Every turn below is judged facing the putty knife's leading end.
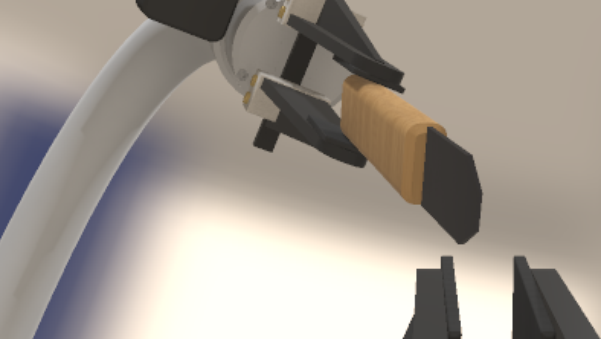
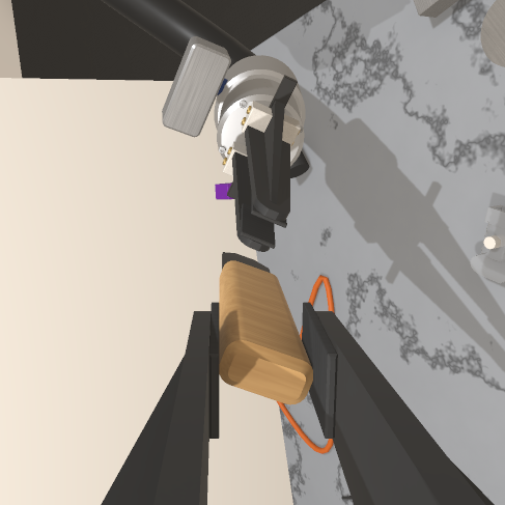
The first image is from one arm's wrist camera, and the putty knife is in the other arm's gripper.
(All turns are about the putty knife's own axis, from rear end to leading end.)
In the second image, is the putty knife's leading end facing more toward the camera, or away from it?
away
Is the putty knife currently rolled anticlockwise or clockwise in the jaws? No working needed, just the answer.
anticlockwise
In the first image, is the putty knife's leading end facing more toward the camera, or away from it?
toward
